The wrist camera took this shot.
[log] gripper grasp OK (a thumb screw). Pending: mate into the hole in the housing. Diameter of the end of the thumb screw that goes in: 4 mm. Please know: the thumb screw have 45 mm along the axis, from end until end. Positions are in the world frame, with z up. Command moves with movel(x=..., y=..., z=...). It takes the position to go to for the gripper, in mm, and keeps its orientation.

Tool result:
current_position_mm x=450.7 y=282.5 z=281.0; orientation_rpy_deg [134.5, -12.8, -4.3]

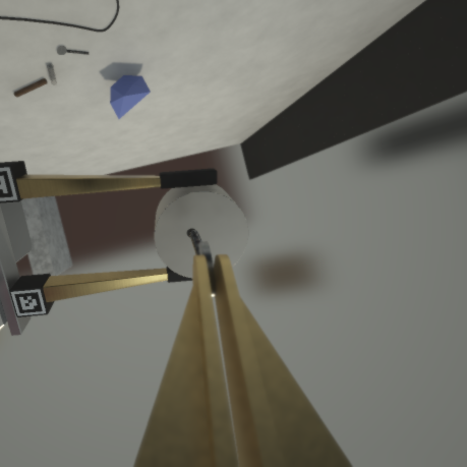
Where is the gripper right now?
x=450.7 y=282.5 z=281.0

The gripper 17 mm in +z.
movel(x=450.7, y=282.5, z=298.0)
